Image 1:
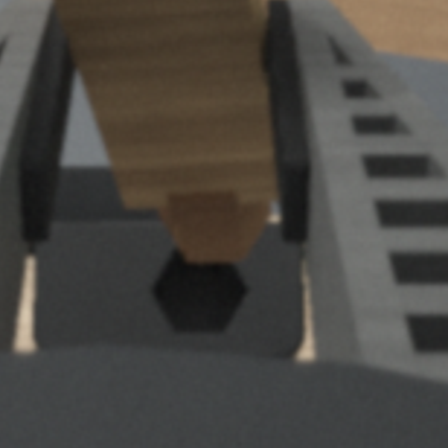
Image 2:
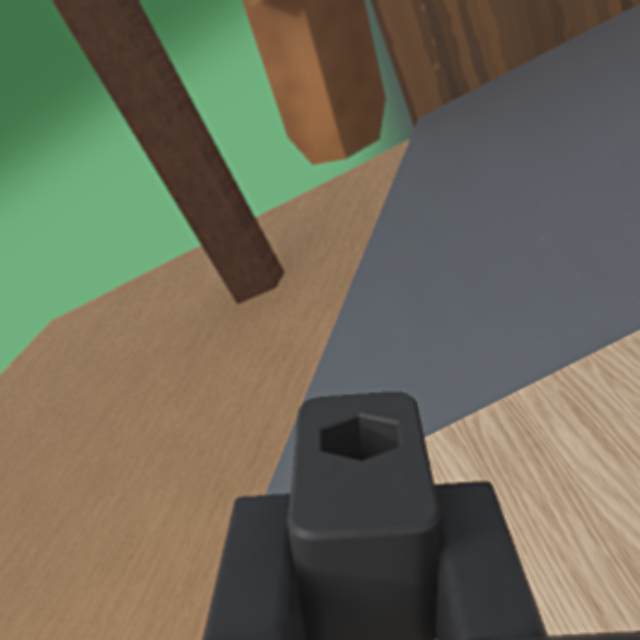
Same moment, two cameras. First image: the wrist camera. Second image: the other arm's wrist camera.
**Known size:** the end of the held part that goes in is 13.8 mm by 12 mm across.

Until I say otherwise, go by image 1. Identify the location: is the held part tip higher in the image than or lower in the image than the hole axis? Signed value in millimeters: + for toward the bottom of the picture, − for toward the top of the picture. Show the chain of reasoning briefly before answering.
Tip at [220, 230], hole at [200, 290]
Gap along the axis ≈ 39.1 mm
Pushed straight in, it lands at [213, 291]
Its miss has a component of 1.2 px toward the bottom of the picture
Scale that way ≈ 6.66 px/mm
Offset = 1.2 / 6.66 = 0.2 mm
Answer: +0.2

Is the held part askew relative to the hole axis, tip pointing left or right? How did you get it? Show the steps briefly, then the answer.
Tip at [220, 230]
30 mm back along its center line: [189, 103]
If it were straight, that would be at [227, 164]
The difference has a component of 37.8 px left
At about 9.35 px/mm, that's 37.8 / 9.35 = 4.0 mm
Its back end leans asin(4.0 / 30) = 8° that way, so its tip points right
Answer: right

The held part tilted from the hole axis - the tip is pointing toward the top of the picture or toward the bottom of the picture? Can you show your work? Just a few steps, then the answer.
Tip at [220, 230]
30 mm back along its center line: [189, 103]
If it were straight, that would be at [227, 164]
The difference has a component of 63.8 px toward the top of the picture
At about 8.95 px/mm, that's 63.8 / 8.95 = 7.1 mm
Its back end leans asin(7.1 / 30) = 14° that way, so its tip points toward the bottom of the picture
Answer: down

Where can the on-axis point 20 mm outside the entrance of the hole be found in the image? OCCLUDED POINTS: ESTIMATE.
[202, 261]

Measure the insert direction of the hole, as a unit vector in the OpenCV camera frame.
[-0.01, 0.35, 0.94]

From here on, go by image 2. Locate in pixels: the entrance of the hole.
[360, 435]

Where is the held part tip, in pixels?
[345, 146]

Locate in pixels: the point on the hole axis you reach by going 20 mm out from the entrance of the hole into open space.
[352, 309]

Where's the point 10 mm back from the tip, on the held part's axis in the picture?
[318, 47]

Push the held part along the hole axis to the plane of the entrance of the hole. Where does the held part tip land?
[361, 429]

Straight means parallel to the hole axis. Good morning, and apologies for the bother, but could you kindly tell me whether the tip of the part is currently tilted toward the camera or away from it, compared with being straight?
Away
